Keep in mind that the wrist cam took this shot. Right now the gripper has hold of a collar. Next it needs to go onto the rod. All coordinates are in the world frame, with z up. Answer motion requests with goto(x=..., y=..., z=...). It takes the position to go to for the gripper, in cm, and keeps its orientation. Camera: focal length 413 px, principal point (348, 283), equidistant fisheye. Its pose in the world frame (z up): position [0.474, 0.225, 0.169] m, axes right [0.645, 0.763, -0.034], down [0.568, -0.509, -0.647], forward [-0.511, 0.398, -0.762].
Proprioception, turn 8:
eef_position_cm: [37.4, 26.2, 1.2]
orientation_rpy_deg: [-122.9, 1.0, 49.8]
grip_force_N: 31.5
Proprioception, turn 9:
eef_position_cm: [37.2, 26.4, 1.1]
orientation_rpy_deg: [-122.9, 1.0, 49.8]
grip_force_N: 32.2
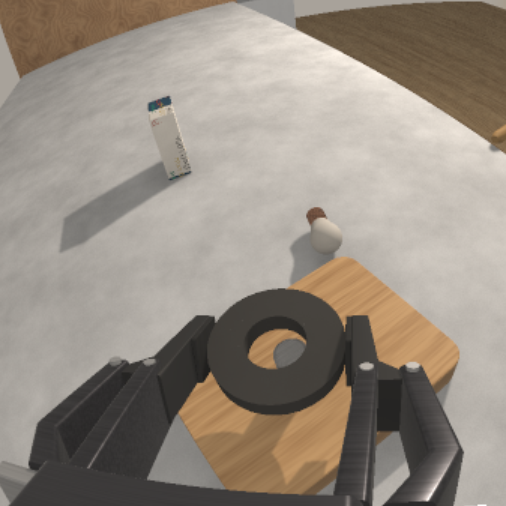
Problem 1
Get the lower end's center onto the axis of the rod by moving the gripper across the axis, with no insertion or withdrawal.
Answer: goto(x=37.1, y=27.0, z=1.1)
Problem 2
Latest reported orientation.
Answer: [-122.9, 1.0, 49.8]
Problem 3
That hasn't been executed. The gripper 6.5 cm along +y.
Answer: goto(x=37.2, y=32.9, z=1.1)
